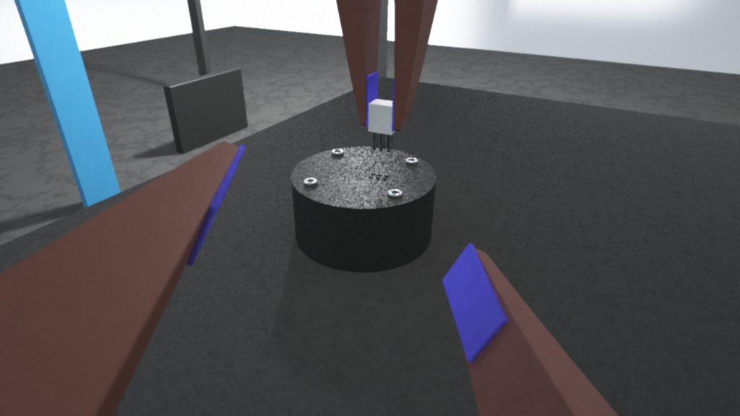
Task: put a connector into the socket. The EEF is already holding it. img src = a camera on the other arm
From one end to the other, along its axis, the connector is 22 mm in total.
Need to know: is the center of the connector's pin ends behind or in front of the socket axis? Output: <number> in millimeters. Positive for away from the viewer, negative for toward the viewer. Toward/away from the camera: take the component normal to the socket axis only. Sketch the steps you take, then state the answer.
Tip at (382, 149), socket at (378, 177)
Gap along the axis ≈ 13.7 mm
Pushed straight in, it lands at (382, 176)
Its miss has a component of 1.0 px away from the viewer
Scale that way ≈ 0.89 px/mm
Offset = 1.0 / 0.89 = 1.1 mm
So: 1.1
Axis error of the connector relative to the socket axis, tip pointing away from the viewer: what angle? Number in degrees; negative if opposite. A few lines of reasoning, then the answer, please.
If it were straight, the connector would be seen about 68° from end-on
It's seen about 68° from end-on
Its top leans 68 - 68 = 0°
So: 0
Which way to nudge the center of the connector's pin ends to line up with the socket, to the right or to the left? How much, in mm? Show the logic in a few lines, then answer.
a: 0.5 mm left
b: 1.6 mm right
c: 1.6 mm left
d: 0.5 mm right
Tip at (382, 149), socket at (378, 177)
Gap along the axis ≈ 13.7 mm
Pushed straight in, it lands at (382, 176)
Its miss has a component of 3.3 px to the right
Scale that way ≈ 2.07 px/mm
Offset = 3.3 / 2.07 = 1.6 mm
So: c
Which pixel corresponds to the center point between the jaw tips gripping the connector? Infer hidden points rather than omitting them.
(384, 125)
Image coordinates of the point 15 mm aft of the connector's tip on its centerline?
(383, 118)
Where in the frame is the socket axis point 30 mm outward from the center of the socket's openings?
(380, 116)
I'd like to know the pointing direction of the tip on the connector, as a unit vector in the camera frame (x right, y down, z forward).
[-0.01, 0.87, 0.49]
